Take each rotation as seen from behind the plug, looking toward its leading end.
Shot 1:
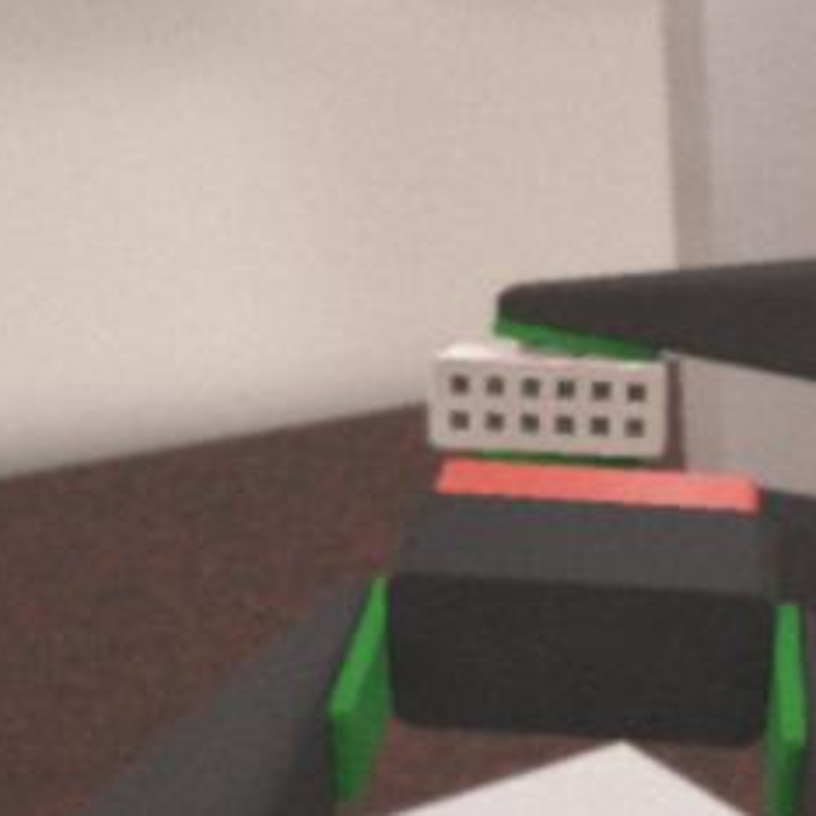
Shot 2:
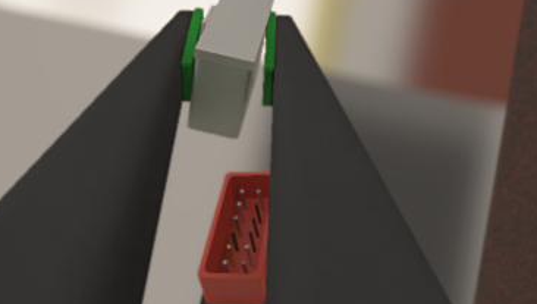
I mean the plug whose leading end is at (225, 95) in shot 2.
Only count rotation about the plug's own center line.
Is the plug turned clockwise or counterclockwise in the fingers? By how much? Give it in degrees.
Clockwise, 7°
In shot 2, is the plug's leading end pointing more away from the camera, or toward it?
Away
